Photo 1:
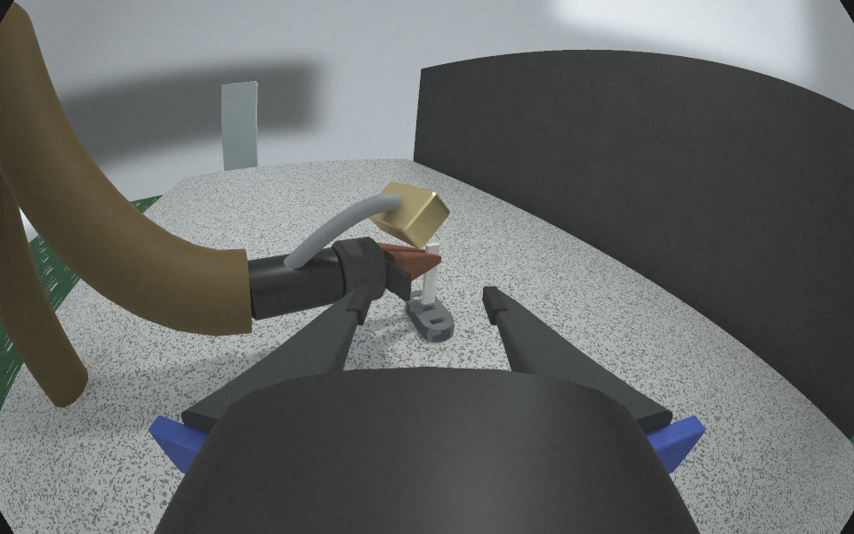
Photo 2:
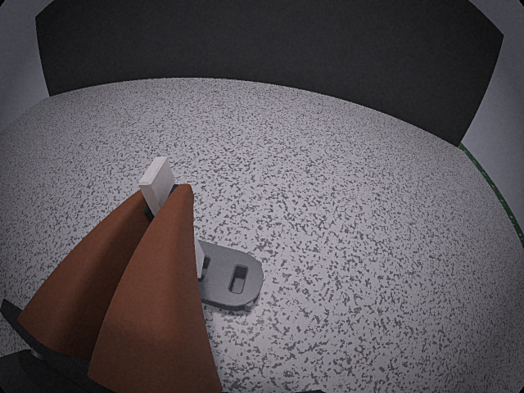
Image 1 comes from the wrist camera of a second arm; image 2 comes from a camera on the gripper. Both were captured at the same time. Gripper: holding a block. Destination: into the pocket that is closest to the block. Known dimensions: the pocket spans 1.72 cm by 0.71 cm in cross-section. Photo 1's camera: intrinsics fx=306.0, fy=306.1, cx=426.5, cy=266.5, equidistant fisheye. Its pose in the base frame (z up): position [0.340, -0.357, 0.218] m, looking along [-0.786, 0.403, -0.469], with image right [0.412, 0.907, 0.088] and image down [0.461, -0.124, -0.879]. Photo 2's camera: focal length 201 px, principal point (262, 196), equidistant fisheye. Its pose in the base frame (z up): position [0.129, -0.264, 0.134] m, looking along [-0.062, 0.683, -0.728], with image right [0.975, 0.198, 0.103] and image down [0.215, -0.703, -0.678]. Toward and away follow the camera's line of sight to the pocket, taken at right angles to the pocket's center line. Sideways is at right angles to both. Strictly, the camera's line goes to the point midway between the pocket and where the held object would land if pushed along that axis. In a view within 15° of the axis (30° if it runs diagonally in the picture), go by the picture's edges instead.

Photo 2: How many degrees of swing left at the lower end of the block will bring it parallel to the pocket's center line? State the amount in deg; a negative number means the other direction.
+3
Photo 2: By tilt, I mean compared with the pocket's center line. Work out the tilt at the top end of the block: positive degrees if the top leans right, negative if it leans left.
-3°
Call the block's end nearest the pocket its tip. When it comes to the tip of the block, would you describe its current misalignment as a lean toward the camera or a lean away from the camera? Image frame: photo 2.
Toward
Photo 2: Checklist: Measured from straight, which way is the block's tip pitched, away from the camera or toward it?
The tip is pitched 6° toward the camera.
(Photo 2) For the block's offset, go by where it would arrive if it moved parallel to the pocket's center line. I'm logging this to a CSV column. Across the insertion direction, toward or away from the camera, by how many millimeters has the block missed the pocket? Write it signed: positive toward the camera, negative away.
2
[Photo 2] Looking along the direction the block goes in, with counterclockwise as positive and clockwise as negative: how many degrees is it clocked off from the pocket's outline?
11°
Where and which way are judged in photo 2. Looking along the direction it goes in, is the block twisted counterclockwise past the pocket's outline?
Yes.
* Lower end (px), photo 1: (427, 302)
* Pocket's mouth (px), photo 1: (428, 307)
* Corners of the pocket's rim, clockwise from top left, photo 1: (420, 307), (434, 304), (436, 308), (422, 311)
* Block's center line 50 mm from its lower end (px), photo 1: (431, 260)
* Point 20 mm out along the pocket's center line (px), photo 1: (430, 292)
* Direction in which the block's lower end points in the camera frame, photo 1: [-0.07, 0.93, 0.36]
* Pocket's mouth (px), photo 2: (200, 268)
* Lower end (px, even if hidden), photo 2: (198, 266)
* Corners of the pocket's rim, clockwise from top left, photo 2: (200, 254), (210, 257), (201, 282), (190, 278)
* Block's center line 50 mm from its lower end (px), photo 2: (167, 205)
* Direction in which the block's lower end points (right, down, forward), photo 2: [0.00, 0.72, 0.69]
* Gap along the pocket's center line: 8 mm
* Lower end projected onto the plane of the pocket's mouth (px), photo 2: (200, 271)
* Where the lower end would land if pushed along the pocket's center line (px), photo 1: (427, 308)
